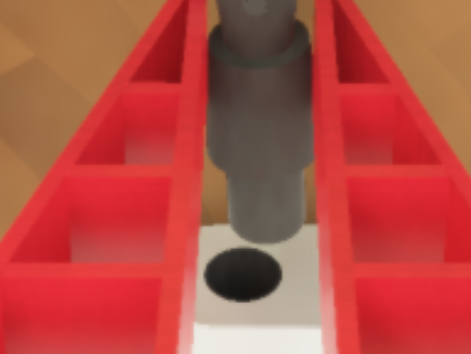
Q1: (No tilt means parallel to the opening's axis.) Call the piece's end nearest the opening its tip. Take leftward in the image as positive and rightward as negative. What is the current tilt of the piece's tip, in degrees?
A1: -3°

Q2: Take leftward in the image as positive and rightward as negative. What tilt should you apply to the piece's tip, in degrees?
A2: 3°

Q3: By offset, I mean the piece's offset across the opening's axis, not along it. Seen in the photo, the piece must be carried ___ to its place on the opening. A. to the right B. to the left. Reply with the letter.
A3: B

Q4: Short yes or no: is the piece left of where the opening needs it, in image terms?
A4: No

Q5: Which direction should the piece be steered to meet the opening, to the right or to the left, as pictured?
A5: It should be steered to the left.

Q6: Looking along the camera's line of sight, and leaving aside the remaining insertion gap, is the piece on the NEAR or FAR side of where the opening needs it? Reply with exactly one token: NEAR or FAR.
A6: NEAR

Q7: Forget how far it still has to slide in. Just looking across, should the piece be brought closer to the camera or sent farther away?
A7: farther away

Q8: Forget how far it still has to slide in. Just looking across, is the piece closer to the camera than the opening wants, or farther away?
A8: closer
